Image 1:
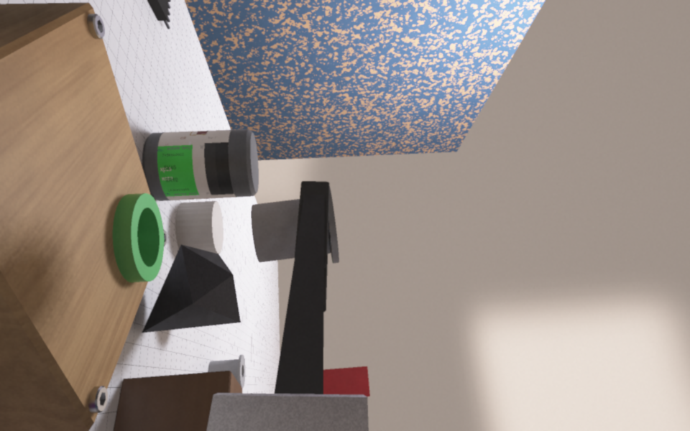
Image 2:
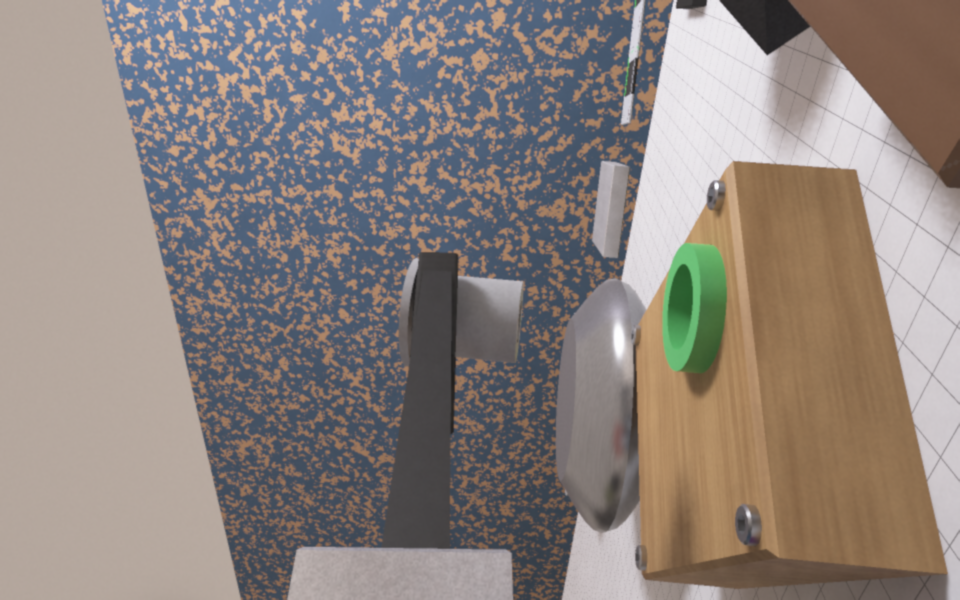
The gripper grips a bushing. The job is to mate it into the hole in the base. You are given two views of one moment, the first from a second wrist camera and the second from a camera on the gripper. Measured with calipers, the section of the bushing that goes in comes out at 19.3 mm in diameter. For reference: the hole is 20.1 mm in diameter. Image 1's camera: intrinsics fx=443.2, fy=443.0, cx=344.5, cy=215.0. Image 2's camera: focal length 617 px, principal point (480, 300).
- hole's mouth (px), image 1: (149, 237)
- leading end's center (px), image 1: (256, 233)
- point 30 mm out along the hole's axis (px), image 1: (239, 232)
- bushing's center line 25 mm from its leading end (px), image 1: (331, 224)
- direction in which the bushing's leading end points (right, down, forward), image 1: [-0.99, 0.12, -0.07]
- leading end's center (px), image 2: (519, 322)
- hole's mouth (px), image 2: (679, 307)
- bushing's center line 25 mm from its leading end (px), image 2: (415, 312)
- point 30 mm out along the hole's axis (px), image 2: (550, 296)
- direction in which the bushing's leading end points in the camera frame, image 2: [0.99, 0.09, -0.11]
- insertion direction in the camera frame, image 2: [1.00, 0.08, -0.04]
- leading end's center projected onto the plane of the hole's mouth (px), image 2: (676, 335)
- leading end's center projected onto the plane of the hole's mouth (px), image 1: (141, 239)
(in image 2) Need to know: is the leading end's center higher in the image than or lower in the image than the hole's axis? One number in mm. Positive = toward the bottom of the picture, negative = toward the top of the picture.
6.6
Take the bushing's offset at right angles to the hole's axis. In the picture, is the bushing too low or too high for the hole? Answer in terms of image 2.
It's too low in the picture.
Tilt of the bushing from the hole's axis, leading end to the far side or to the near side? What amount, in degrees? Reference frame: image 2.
near side, 4°
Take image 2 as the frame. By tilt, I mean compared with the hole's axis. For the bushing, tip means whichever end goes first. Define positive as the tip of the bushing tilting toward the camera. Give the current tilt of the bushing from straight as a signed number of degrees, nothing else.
4
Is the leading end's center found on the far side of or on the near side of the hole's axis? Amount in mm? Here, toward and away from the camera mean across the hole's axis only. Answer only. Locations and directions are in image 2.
far side, 0.6 mm
